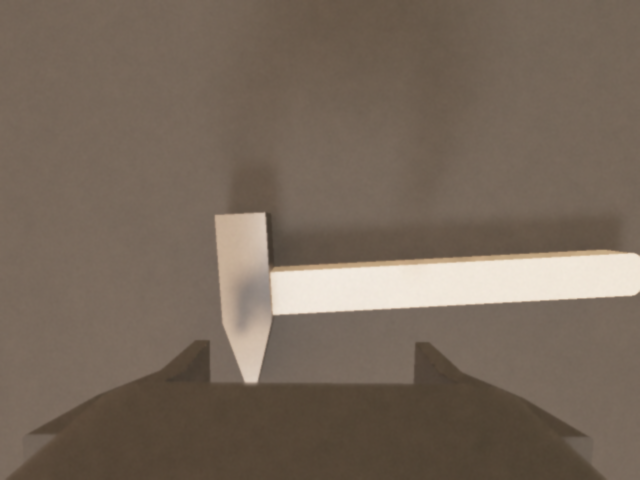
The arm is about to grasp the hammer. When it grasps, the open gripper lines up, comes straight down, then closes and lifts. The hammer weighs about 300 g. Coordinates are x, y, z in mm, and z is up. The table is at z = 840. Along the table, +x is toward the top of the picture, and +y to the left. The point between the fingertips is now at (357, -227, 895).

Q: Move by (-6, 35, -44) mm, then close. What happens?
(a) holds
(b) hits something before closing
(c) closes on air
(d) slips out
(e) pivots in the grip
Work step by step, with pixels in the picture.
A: Open fingertips: (164, 341) and (317, 342)
Their height above the table: 11 mm
Way in: clear.
The fingers overlap it by 12 mm from their tips.
Width at the pads: 19 mm
Once gripped, the pads press on it about 15° from head-on.
Weight: about 300 g
Center of mass: (273, 285), 30 mm horizontally from the middle of where it's gripped
The pads can hold that.
Answer: a

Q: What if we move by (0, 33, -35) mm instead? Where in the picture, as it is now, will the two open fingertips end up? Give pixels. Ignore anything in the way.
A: (160, 335) and (322, 337)

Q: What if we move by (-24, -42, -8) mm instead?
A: (324, 415) and (511, 416)

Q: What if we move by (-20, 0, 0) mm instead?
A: (211, 420) and (412, 421)

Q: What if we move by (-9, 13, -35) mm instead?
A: (204, 355) and (365, 356)
